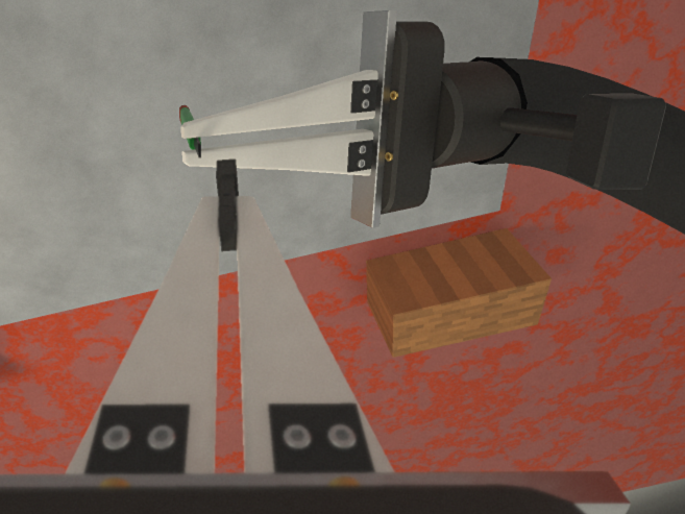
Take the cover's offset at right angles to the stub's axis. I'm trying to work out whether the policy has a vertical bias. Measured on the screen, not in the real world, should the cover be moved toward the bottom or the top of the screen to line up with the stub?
Top

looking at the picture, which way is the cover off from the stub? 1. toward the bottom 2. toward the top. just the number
1

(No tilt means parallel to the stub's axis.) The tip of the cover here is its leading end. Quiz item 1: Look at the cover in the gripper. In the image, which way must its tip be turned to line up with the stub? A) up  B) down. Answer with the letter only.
B

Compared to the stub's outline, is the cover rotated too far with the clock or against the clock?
against

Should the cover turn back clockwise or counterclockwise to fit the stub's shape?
clockwise

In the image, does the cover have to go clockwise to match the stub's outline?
Yes.

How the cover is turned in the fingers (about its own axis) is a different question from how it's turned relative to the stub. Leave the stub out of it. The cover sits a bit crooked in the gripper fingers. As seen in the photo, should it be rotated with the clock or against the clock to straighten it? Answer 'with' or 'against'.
with

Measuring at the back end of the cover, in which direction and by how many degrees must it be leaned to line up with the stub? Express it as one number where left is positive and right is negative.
-8°

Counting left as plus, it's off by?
-9 mm

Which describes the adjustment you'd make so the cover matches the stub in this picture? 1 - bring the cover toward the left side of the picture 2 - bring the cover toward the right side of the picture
1

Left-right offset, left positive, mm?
-9 mm
